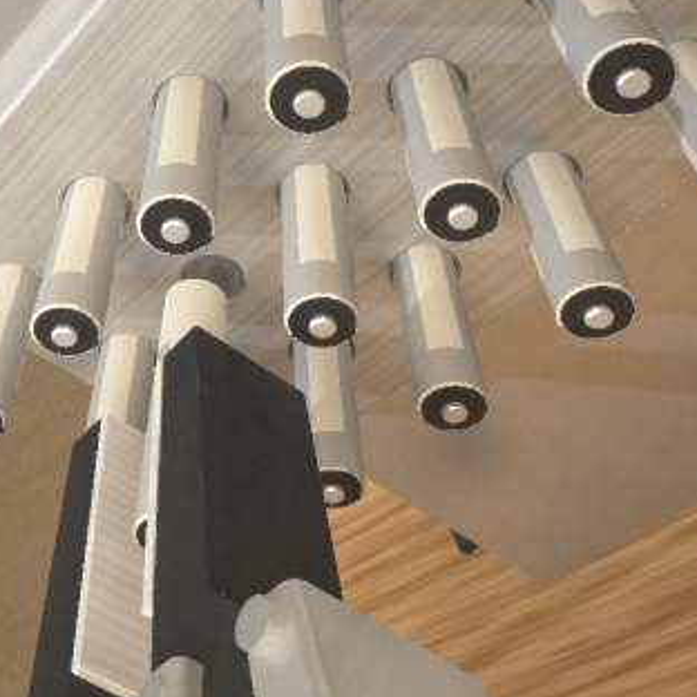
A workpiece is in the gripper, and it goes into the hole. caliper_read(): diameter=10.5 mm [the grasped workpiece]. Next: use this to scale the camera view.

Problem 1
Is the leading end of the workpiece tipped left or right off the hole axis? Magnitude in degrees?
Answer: right, 1°
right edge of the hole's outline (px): (244, 283)
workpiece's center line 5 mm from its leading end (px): (194, 321)
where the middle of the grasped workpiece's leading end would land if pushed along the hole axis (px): (198, 272)
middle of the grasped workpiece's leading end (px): (196, 300)
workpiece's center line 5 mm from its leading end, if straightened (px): (195, 321)
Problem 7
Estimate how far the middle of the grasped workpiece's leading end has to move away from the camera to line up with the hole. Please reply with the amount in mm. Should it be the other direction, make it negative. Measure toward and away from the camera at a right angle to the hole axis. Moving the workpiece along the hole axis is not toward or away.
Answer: +2
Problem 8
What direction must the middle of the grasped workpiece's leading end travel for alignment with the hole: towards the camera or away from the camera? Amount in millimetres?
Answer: away, 2 mm
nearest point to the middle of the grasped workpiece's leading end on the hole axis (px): (211, 309)
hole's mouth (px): (213, 281)
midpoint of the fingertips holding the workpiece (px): (186, 421)
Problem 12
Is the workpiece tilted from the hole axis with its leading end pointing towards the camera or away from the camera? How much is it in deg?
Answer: 0°
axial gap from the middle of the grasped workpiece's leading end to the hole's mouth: 7 mm
